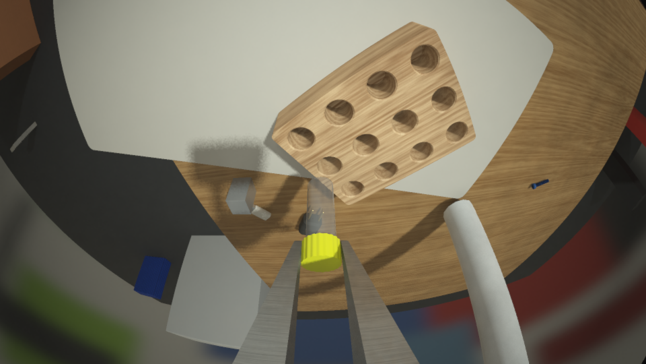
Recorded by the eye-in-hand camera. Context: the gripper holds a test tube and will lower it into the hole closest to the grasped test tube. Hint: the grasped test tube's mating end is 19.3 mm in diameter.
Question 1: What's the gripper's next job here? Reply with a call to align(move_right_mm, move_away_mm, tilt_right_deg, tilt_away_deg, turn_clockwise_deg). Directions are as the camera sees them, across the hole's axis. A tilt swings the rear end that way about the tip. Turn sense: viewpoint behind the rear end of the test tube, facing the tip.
align(7.6, -1.1, 0, 0, 0)
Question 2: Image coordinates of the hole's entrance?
[329, 166]
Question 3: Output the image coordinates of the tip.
[320, 185]
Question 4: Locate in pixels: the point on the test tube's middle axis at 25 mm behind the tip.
[320, 211]
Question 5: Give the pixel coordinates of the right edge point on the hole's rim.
[341, 166]
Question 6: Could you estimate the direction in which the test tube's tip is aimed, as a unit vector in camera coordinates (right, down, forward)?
[0.00, -0.71, 0.71]
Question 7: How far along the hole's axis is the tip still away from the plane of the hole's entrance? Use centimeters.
1.91 cm
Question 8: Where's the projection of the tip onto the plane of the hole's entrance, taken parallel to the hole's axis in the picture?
[320, 168]
